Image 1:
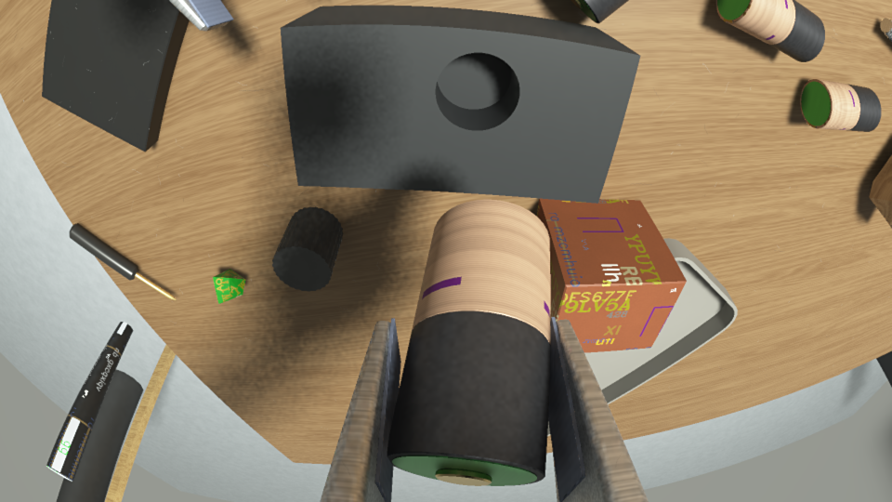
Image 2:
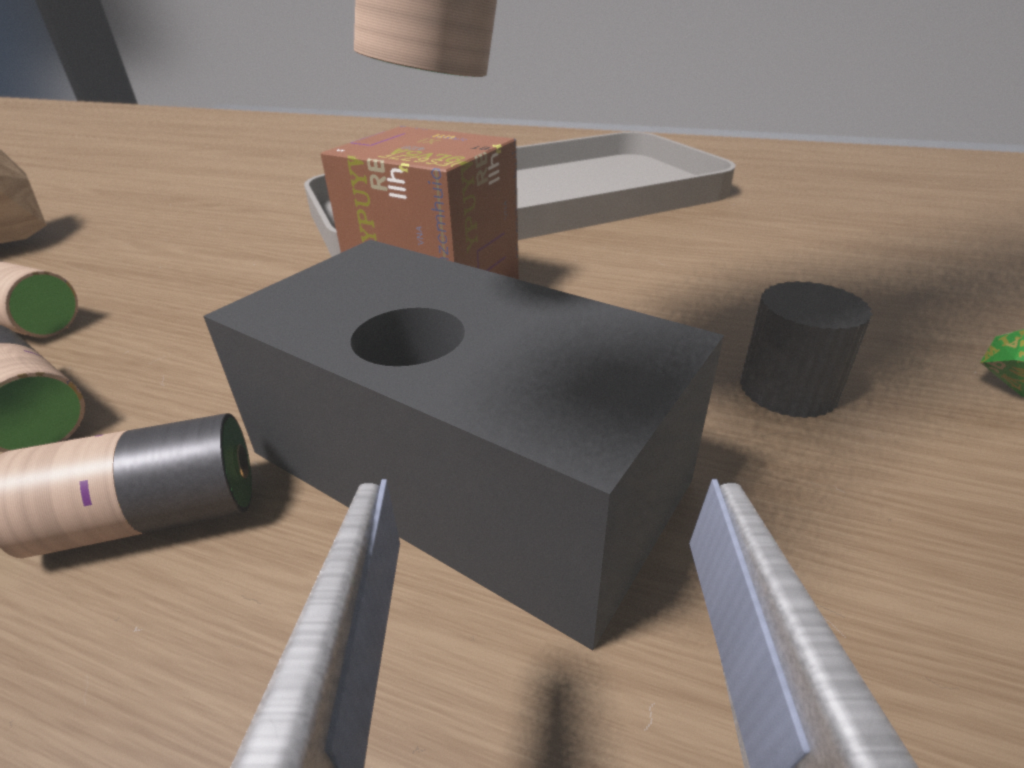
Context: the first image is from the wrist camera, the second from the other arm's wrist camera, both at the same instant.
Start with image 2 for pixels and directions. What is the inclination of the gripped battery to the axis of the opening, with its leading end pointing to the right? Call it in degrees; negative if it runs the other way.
-11.9
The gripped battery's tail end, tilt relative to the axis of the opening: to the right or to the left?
right
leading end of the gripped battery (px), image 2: (421, 64)
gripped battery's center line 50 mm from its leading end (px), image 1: (464, 473)
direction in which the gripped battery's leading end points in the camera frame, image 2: [-0.18, 0.83, 0.53]
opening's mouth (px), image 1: (477, 92)
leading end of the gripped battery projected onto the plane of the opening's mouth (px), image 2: (445, 306)
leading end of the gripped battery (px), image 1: (491, 241)
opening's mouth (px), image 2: (408, 334)
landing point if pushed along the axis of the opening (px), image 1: (476, 136)
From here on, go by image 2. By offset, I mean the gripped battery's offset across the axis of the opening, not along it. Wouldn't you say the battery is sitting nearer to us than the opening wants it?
No
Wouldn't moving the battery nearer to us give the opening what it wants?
Yes
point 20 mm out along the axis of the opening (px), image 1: (482, 117)
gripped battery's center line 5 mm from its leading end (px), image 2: (424, 35)
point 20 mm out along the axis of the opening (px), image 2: (396, 253)
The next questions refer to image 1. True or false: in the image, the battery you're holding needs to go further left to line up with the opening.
False
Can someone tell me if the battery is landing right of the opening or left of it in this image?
It's landing left of it.
